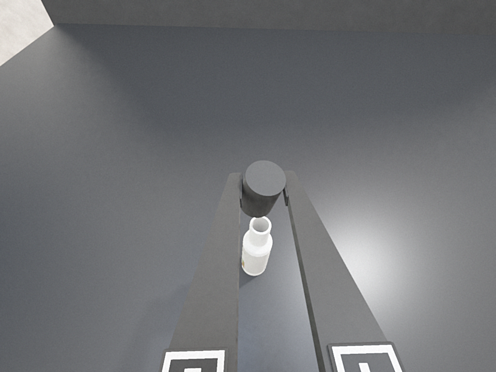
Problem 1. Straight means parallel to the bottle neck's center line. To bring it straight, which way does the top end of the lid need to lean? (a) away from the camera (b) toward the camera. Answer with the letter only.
a
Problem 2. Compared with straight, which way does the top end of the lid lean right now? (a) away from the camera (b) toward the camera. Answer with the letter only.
b
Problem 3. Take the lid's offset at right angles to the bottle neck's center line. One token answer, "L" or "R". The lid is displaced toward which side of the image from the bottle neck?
L
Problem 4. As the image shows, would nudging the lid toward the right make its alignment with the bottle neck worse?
No
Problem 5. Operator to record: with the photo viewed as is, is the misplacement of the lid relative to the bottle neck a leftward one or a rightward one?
Leftward
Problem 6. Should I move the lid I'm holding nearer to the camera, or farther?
I should move it nearer.
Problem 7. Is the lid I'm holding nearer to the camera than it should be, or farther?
It's farther than it should be.
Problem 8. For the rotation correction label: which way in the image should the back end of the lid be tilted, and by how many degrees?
Left, 7°
